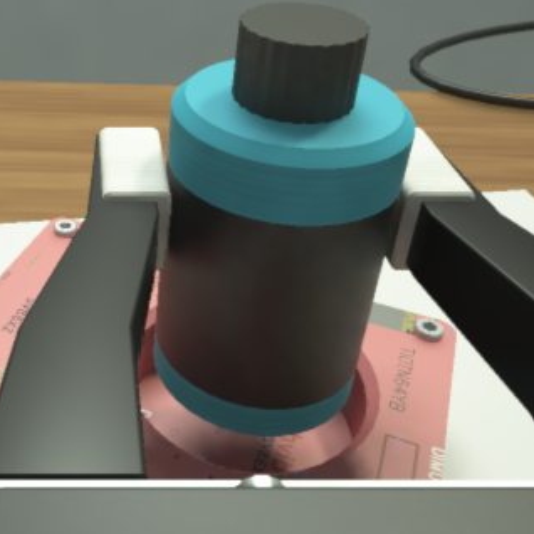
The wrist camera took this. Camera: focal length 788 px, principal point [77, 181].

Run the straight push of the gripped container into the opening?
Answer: Yes. It's lined up and straight, so slide it straight in.
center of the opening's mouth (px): [246, 368]
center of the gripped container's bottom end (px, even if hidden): [249, 367]
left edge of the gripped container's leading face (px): [165, 350]
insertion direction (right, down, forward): [0.00, 0.86, 0.52]
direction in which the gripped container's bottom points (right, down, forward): [0.00, 0.86, 0.52]
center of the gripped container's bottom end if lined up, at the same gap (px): [247, 358]
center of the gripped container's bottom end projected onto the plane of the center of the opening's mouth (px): [247, 377]
